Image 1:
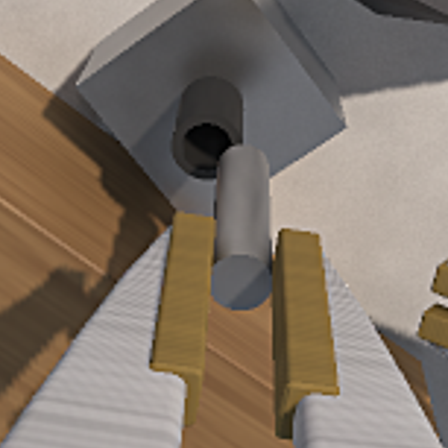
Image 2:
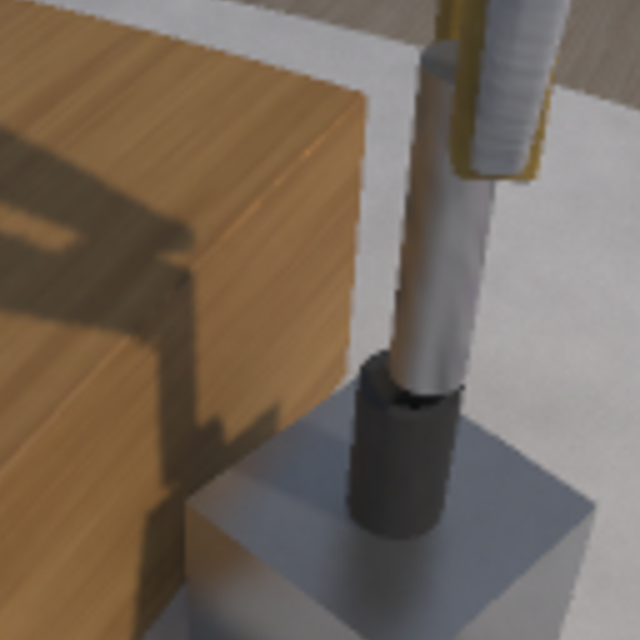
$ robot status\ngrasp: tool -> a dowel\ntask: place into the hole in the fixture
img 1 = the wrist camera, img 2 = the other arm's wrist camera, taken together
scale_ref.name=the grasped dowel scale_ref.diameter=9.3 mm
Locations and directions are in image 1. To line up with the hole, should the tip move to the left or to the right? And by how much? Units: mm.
7.0 mm left
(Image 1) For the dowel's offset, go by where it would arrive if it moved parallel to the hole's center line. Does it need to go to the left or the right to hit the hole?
left
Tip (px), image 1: x=243, y=168
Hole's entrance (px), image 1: x=206, y=147
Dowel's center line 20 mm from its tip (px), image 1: x=242, y=216
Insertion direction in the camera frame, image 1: [0.01, -0.38, 0.92]
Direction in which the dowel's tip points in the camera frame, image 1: [0.01, -0.38, 0.92]
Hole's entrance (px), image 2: x=410, y=382
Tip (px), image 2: x=427, y=368
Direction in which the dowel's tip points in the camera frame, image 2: [0.02, 0.61, 0.79]
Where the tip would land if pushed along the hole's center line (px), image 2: x=420, y=421
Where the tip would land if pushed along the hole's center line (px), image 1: x=243, y=150
